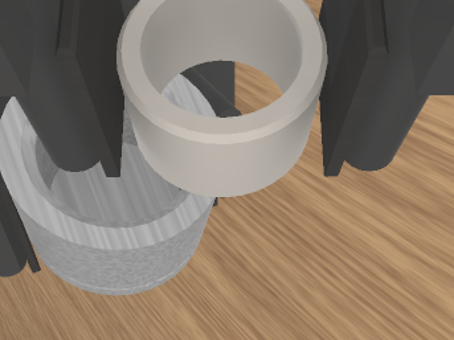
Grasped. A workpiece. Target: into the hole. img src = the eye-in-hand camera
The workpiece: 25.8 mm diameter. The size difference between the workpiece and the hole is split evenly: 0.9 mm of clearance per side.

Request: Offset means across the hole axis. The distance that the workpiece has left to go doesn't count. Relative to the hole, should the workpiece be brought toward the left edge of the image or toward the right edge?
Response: It should be brought toward the left edge.

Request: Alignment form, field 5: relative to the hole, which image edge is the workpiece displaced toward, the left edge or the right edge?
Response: Right edge

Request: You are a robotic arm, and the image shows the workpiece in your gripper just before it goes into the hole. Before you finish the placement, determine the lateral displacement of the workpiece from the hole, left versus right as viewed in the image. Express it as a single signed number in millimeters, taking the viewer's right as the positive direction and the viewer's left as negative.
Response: +16.2 mm

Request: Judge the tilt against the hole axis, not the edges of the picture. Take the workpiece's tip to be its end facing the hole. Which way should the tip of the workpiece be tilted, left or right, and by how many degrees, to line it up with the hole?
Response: Left, 10 degrees

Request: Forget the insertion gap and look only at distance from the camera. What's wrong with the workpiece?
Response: Too close to the camera.

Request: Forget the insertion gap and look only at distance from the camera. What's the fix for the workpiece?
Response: Move it away from the camera.
